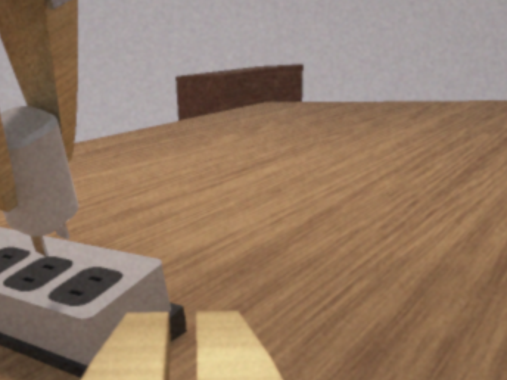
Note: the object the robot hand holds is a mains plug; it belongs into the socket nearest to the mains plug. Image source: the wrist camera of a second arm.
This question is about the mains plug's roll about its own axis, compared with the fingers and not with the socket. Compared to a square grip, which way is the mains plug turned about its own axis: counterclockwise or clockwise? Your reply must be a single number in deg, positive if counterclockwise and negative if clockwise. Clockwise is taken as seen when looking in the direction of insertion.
-6
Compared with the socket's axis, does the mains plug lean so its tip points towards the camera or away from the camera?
Away
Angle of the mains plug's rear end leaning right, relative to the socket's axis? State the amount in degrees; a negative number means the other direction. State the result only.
0
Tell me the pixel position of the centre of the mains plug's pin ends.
(53, 245)
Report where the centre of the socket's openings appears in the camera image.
(85, 285)
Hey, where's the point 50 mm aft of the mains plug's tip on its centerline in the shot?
(19, 138)
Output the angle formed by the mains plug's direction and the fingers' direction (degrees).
0°
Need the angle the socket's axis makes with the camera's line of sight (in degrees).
63°
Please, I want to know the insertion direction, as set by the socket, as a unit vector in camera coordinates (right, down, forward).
[0.17, 0.84, 0.52]
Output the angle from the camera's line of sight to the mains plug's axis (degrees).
52°
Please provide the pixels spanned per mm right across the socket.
2.3
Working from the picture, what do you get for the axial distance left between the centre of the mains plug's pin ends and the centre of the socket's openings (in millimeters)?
22 mm
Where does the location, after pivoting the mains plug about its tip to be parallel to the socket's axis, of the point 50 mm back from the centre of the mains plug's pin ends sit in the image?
(16, 126)
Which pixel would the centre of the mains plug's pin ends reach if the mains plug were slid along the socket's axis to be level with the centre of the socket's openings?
(67, 289)
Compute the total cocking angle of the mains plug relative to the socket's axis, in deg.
15°
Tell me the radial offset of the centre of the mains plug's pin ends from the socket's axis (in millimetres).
8 mm
